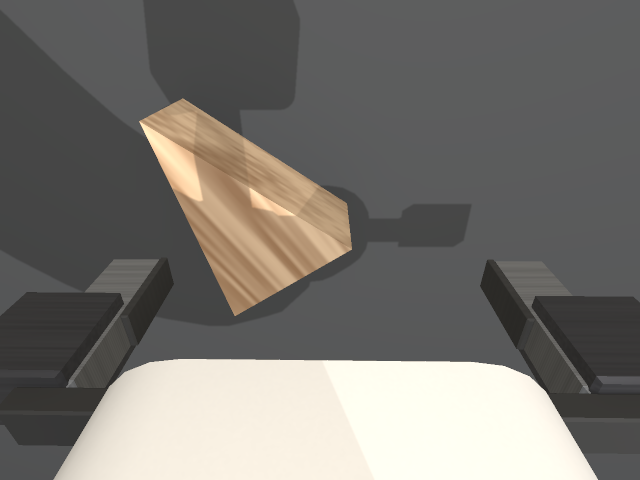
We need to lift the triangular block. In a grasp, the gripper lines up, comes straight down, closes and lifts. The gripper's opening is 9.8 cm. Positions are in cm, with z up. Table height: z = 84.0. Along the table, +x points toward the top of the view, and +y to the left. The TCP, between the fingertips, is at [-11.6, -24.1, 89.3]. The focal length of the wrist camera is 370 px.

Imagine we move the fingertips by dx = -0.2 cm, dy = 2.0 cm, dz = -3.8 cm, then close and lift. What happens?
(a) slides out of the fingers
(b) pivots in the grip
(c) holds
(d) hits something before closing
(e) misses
c

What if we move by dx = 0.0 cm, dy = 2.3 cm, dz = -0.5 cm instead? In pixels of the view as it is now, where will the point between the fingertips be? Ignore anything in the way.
[257, 262]

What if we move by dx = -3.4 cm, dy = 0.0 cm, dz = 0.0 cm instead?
[325, 348]

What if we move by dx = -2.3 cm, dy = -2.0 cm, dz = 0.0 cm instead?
[382, 326]
